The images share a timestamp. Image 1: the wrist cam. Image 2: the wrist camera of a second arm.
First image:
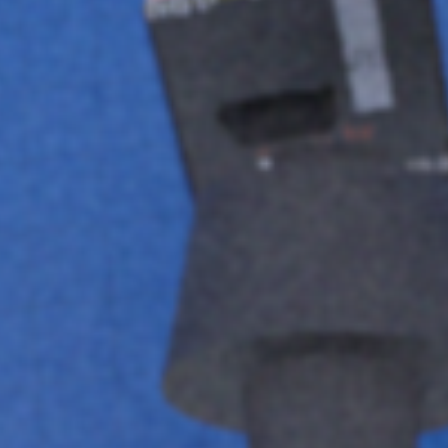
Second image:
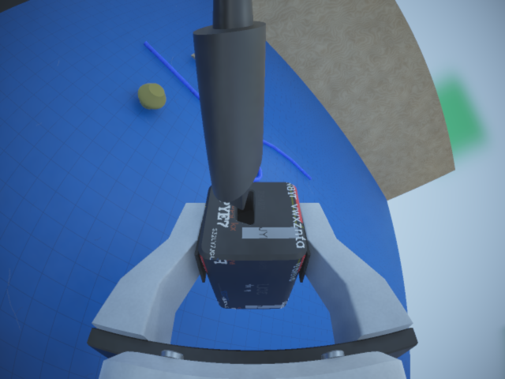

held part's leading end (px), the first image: x=333, y=162
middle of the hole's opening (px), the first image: x=281, y=119
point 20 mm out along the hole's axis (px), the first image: x=275, y=189
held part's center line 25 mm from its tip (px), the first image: x=332, y=267
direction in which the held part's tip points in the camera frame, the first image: [-0.02, -0.58, 0.81]
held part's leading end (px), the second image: x=240, y=191
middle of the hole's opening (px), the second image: x=244, y=206
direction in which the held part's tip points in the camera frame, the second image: [0.00, 0.72, 0.70]
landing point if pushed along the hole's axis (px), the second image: x=242, y=220
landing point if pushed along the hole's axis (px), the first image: x=333, y=116

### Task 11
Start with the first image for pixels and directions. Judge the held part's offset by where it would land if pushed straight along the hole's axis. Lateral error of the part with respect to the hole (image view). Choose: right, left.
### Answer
Right

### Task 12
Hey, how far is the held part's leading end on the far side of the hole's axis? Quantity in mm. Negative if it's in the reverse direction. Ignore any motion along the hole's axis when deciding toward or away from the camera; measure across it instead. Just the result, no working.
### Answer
-0.7

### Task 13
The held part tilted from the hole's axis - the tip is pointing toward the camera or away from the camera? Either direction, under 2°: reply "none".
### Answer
none

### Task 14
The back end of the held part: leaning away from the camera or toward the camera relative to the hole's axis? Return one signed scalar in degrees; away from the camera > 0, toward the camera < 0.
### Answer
0

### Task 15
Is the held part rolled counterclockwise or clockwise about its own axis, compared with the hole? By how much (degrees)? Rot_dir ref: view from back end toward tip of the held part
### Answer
clockwise, 10°
